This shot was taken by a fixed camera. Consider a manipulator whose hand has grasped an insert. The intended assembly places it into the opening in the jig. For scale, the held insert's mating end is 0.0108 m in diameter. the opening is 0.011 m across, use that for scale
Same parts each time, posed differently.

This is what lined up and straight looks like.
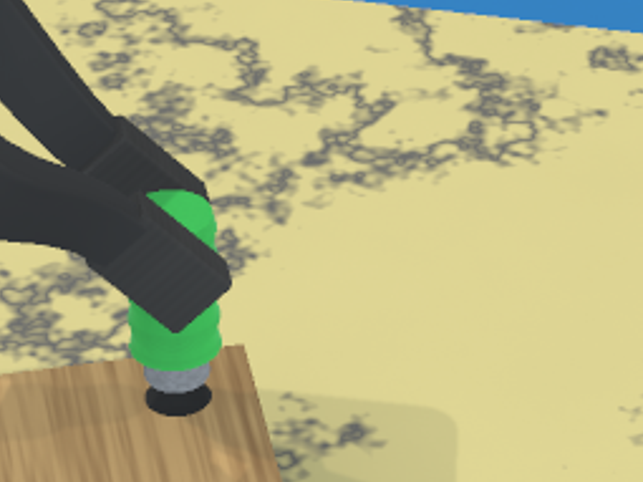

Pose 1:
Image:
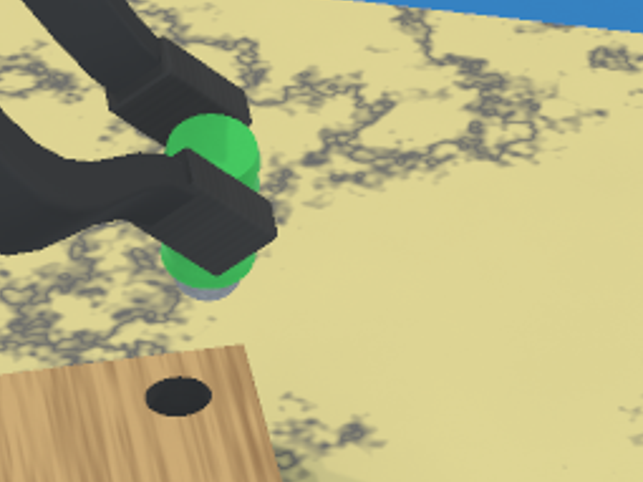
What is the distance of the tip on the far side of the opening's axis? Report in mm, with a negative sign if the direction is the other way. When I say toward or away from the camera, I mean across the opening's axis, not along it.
-4.5

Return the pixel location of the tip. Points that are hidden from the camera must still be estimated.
(207, 275)

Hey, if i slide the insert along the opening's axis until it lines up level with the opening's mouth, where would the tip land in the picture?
(213, 411)

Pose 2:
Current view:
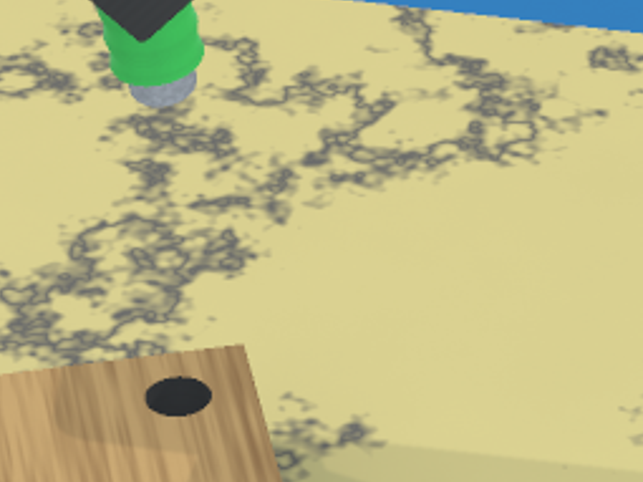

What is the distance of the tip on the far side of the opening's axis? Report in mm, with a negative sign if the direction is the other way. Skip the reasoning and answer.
7.4

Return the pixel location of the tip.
(163, 86)

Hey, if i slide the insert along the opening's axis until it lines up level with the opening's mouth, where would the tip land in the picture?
(178, 369)

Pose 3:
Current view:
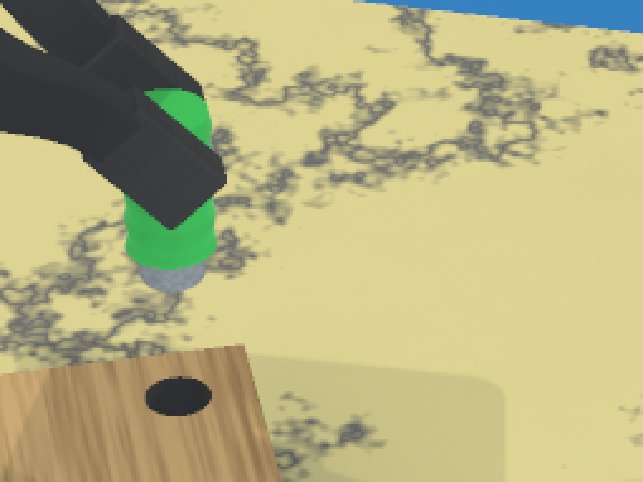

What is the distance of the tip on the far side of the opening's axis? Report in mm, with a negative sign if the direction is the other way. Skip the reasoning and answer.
11.1

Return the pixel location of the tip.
(172, 274)

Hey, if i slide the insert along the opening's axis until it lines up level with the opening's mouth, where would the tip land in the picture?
(177, 356)

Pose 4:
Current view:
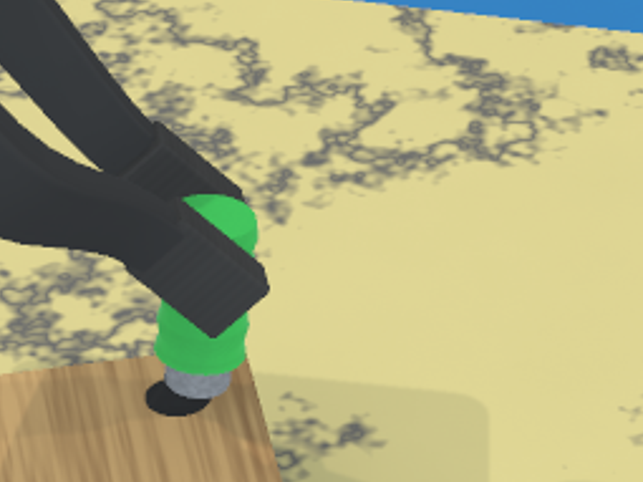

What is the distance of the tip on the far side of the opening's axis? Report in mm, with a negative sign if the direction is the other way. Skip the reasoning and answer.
0.4

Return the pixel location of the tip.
(197, 381)

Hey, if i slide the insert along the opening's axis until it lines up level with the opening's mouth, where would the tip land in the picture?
(197, 394)
